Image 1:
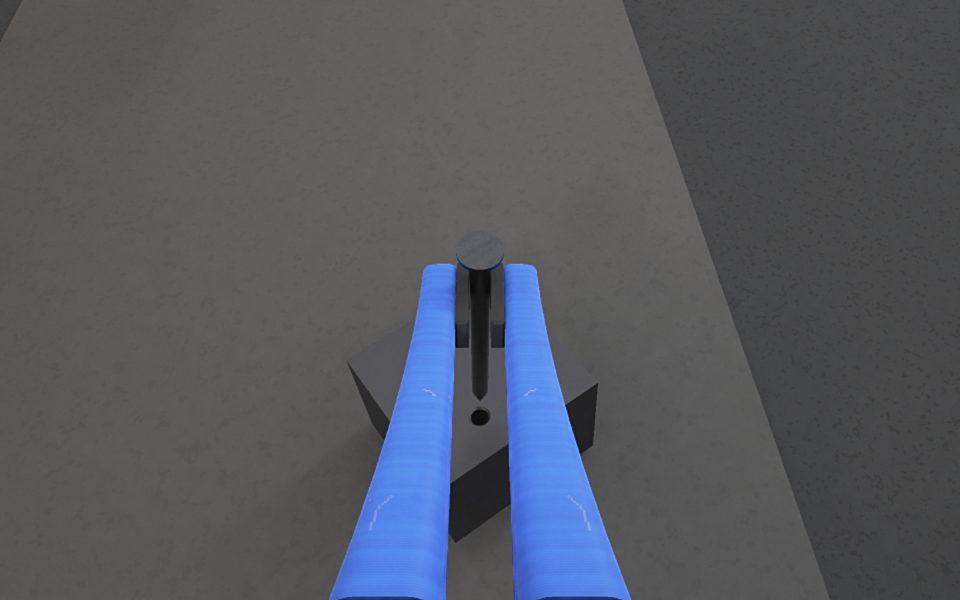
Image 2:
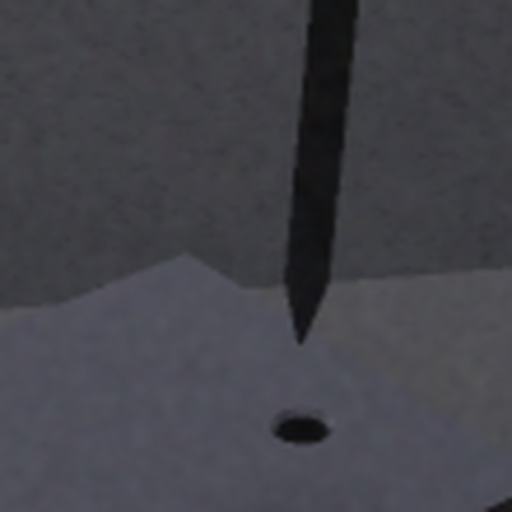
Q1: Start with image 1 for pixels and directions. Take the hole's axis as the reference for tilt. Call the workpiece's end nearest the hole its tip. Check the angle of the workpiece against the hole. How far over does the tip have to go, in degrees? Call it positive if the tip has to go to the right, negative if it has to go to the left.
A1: +4°
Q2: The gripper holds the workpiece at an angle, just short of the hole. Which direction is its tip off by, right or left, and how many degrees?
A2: Left, 4 degrees
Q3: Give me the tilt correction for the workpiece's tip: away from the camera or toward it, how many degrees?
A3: Toward the camera, 6°
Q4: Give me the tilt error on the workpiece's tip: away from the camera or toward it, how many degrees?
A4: Away from the camera, 6°
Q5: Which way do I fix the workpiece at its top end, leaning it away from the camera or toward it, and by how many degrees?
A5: Away from the camera, 6°
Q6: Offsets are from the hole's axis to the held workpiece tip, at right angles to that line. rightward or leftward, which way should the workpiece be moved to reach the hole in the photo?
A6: leftward
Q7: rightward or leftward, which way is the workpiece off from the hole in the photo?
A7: rightward
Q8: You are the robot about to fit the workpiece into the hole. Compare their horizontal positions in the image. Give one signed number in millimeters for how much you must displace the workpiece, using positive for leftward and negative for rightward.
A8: +0.8 mm
